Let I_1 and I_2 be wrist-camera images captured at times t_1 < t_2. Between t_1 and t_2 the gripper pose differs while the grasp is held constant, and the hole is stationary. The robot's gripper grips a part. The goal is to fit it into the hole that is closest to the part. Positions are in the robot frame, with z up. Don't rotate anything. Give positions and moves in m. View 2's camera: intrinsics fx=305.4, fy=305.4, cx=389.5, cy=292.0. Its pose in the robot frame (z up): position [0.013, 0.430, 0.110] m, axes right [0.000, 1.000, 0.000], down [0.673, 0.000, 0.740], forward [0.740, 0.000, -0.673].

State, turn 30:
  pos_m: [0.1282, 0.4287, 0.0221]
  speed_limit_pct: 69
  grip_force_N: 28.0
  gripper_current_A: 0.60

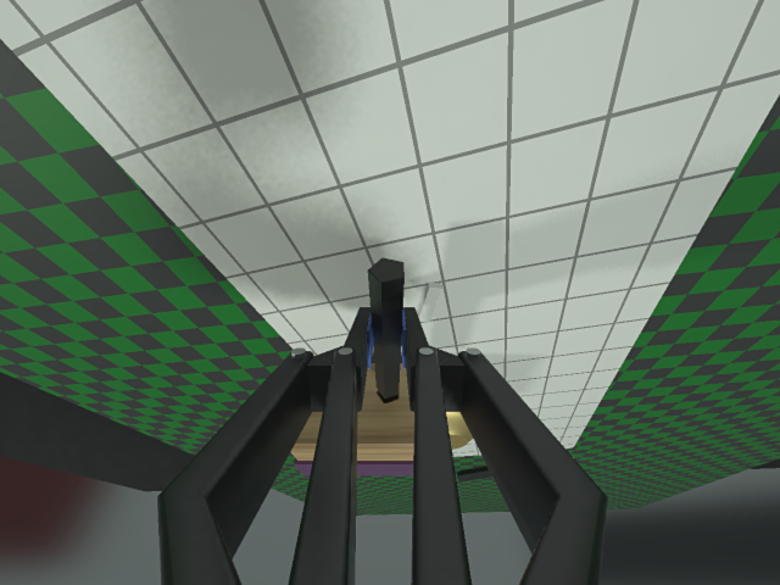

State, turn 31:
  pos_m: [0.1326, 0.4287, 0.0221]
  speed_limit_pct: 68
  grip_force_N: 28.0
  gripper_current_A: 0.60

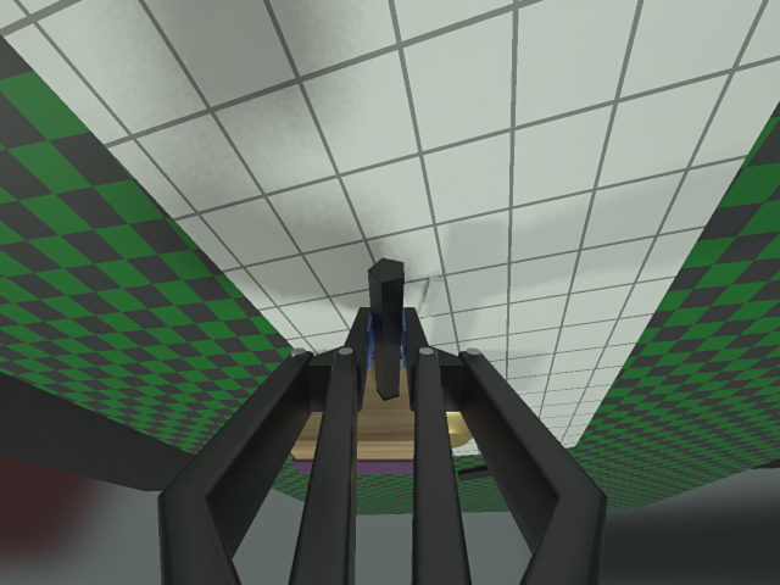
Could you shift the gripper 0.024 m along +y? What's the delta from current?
[0.0000, 0.0240, 0.0000]
